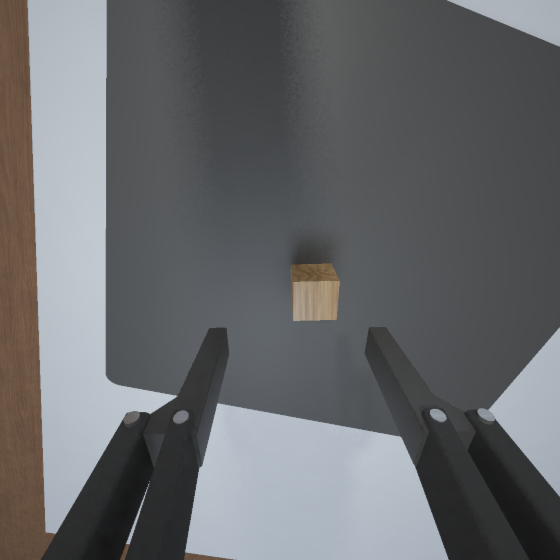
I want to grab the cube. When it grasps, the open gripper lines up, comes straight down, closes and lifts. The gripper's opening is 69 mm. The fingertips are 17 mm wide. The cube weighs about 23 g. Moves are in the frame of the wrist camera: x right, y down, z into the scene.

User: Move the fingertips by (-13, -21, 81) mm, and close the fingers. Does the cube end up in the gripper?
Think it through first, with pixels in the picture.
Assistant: Open fingertips: (230, 291) and (317, 291)
Their height above the table: 20 mm
Way in: a finger hits the cube at (321, 290).
Answer: No.

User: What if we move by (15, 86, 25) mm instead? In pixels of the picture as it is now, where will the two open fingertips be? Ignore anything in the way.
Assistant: (261, 478) and (377, 477)

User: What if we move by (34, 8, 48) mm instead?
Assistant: (292, 337) and (394, 337)

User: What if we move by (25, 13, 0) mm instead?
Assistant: (279, 368) and (417, 367)

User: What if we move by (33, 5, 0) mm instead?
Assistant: (295, 352) and (433, 351)

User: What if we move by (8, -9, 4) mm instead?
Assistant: (244, 322) and (379, 321)

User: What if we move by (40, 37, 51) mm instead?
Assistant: (300, 378) and (400, 377)

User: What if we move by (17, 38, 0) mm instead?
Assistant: (262, 418) and (401, 417)

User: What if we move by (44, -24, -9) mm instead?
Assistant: (318, 293) and (466, 293)
